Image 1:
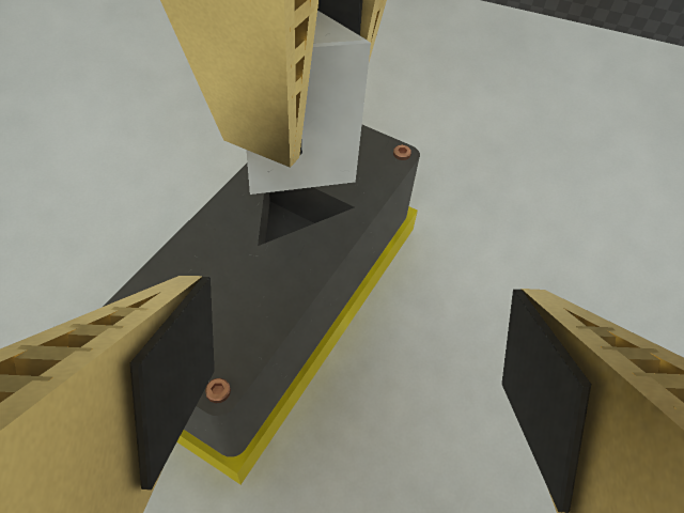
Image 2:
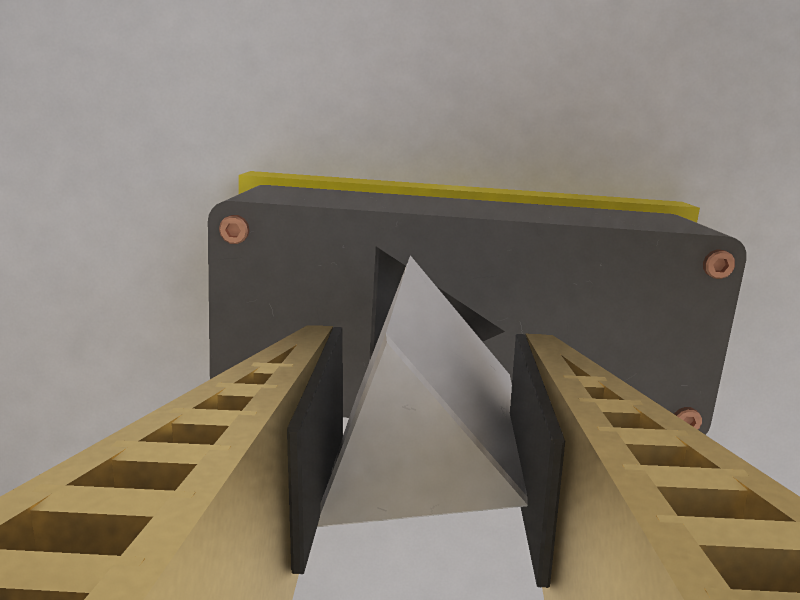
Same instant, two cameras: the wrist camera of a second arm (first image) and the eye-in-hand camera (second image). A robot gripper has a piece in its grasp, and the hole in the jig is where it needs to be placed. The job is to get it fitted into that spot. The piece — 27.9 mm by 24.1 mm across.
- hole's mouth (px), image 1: [293, 204]
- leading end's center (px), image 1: [297, 168]
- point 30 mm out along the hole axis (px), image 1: [291, 126]
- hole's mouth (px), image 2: [415, 325]
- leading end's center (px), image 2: [425, 342]
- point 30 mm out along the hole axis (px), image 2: [414, 382]
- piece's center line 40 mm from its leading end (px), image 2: [409, 457]
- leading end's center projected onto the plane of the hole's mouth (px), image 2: [424, 312]
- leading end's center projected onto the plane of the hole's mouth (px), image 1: [298, 212]

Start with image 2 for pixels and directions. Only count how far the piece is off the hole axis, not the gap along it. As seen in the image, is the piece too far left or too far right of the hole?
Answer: Too far right

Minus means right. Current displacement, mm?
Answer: -1.8 mm

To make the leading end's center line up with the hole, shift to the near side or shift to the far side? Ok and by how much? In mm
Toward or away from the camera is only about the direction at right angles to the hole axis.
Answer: far side, 2.7 mm

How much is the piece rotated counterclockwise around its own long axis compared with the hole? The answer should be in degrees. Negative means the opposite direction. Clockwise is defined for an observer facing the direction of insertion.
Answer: -16

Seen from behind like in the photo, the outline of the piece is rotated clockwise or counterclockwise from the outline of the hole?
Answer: clockwise

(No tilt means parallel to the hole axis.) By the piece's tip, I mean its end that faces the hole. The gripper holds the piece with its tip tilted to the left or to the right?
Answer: The tip is tilted to the right.

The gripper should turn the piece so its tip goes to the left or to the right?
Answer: So the tip goes to the left.

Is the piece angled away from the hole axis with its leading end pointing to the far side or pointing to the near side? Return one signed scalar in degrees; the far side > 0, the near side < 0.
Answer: -1

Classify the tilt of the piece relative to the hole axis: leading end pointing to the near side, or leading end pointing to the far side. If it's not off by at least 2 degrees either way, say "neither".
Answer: neither

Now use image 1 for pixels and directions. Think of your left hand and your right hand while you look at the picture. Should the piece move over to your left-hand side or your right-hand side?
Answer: It should move over to the left-hand side.

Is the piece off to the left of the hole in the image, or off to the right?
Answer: It's off to the right.
